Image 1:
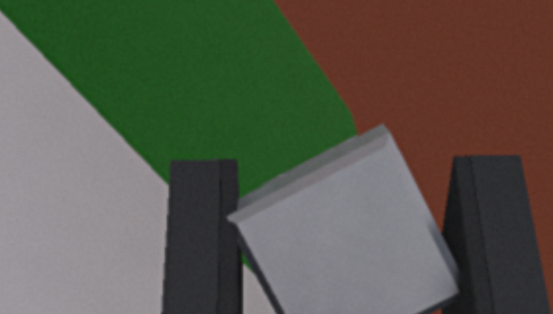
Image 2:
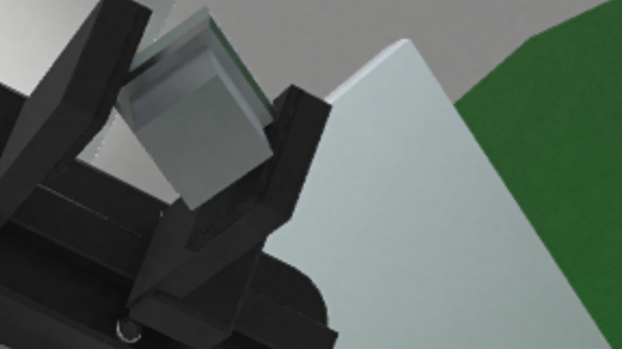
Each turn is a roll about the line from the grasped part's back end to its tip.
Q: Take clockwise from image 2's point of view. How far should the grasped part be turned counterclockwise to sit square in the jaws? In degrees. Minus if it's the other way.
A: +27
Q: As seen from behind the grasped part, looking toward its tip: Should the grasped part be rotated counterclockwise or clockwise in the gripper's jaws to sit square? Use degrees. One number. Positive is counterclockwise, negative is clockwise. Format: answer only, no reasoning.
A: -27
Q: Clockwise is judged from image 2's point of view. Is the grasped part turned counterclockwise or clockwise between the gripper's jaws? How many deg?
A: 27° clockwise
